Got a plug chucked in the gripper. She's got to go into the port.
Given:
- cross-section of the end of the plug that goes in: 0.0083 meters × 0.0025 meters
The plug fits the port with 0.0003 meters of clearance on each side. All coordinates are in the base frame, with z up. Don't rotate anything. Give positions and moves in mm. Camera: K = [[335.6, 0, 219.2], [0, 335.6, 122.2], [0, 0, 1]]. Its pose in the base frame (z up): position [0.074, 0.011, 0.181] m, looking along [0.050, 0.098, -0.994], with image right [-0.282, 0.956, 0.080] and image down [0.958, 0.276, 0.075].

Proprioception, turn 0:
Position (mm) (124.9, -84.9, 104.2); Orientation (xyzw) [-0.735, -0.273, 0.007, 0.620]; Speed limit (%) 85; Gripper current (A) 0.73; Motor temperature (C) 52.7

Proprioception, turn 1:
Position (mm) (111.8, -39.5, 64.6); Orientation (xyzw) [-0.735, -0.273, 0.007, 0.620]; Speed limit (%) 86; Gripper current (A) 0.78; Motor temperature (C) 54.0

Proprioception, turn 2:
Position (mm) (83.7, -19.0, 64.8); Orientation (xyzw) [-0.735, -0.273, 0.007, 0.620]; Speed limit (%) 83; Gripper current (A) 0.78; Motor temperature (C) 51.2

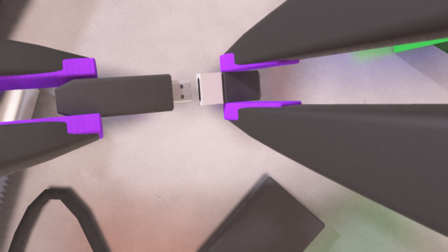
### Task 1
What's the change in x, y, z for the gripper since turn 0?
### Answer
(-41.2, 65.9, -39.4)
